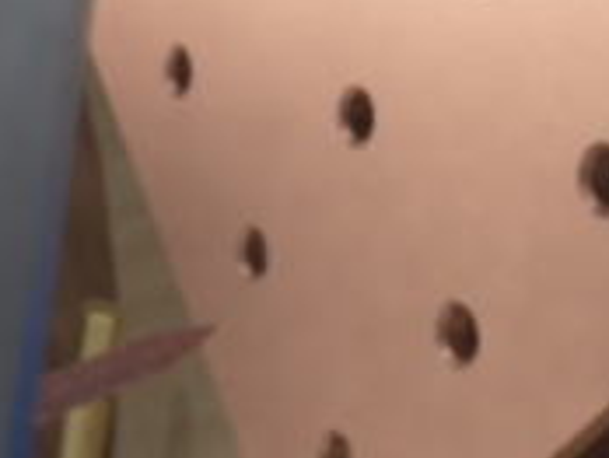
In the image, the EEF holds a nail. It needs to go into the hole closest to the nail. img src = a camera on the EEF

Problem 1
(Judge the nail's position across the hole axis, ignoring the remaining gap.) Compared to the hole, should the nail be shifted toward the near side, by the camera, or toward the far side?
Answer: Toward the near side, 5.5 mm.
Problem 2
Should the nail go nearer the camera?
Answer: Yes
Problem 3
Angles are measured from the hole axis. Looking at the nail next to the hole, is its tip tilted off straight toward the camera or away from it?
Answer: Its tip is tilted off toward the camera.
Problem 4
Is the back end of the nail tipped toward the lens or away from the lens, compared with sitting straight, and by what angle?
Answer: Away from the lens, 6°
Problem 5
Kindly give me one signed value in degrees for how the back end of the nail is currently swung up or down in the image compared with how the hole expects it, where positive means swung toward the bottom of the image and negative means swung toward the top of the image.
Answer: +16°
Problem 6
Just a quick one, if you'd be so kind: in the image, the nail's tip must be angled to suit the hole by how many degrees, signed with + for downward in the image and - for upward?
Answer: +16°
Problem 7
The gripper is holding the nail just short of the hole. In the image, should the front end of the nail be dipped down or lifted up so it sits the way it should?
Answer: down
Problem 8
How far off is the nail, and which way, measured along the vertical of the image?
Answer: 2.3 mm toward the top
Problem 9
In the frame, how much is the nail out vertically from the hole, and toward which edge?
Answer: 2.3 mm, toward the top edge
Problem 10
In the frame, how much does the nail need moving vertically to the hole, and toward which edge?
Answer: 2.3 mm, toward the bottom edge
